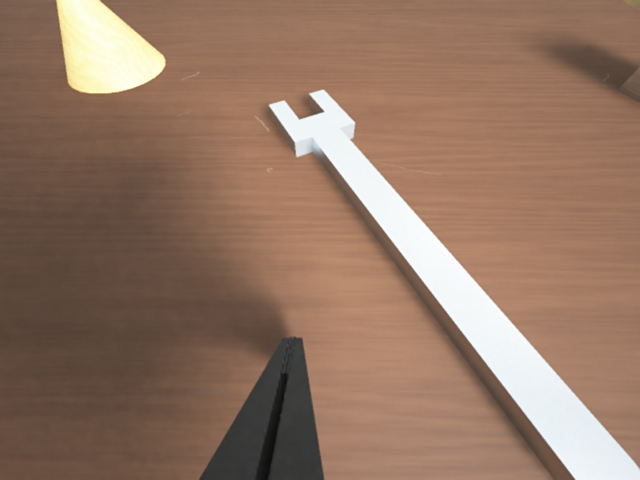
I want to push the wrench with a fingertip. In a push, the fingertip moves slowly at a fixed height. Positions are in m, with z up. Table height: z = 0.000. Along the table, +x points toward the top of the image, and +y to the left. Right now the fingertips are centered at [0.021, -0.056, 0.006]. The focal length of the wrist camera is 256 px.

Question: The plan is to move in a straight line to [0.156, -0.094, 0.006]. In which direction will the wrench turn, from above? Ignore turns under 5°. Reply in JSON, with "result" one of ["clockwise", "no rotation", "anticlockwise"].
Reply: {"result": "clockwise"}

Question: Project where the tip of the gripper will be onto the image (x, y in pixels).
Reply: [362, 128]
